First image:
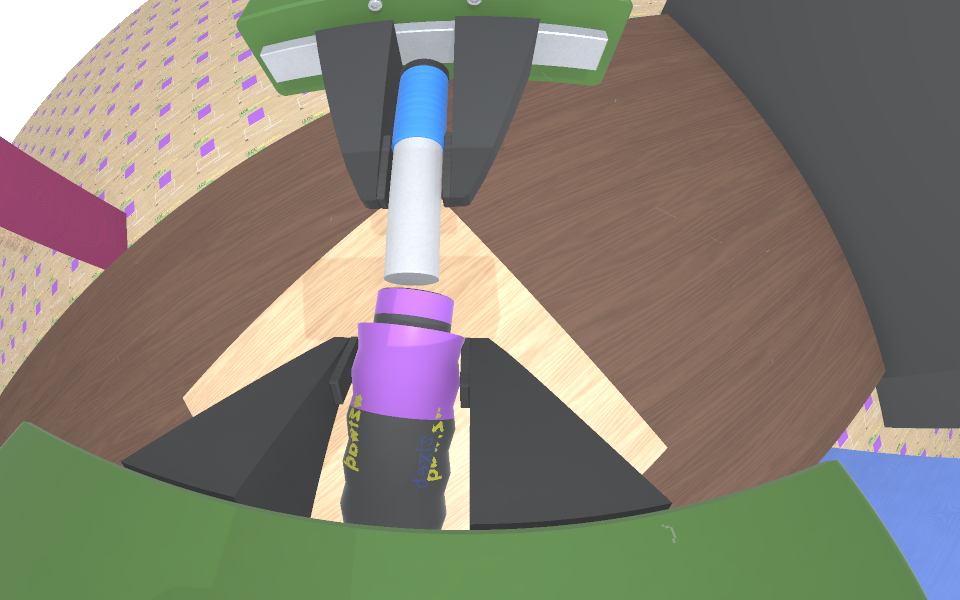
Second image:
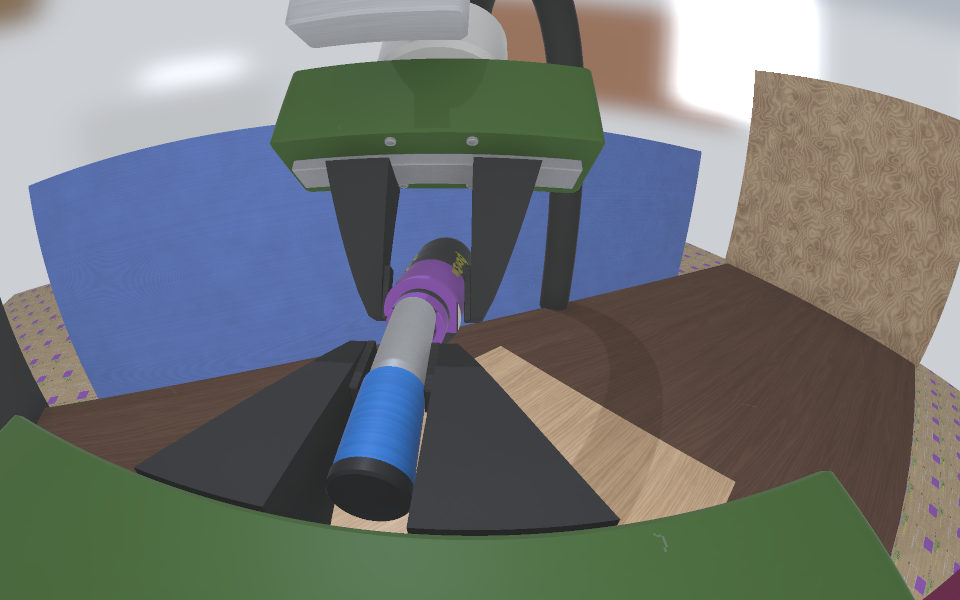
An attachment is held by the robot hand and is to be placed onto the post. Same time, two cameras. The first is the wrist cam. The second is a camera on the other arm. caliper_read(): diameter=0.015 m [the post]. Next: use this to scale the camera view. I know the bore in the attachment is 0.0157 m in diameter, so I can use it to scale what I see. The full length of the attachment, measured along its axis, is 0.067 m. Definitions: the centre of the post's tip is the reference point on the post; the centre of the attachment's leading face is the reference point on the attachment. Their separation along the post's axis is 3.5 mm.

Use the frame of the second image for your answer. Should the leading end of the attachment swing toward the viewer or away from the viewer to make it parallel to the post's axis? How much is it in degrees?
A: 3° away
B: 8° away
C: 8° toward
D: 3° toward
D
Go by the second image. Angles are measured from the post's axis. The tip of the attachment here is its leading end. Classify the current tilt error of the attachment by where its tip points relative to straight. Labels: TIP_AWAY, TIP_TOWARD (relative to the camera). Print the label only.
TIP_AWAY
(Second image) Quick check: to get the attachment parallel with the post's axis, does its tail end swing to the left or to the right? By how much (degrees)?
Left, 6°
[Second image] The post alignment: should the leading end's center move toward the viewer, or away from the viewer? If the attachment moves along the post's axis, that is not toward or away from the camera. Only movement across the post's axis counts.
Toward
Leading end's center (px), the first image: (416, 296)
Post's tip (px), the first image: (411, 279)
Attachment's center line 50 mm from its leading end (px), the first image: (396, 470)
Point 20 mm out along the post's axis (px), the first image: (410, 354)
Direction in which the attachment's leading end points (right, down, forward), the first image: [0.11, -0.98, 0.20]
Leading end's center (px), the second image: (415, 328)
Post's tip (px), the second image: (414, 316)
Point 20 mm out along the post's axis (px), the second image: (421, 292)
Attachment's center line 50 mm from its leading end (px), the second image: (440, 275)
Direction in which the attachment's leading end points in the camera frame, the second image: [-0.09, 0.43, -0.90]
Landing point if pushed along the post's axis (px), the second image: (414, 332)
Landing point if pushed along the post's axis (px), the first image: (416, 284)
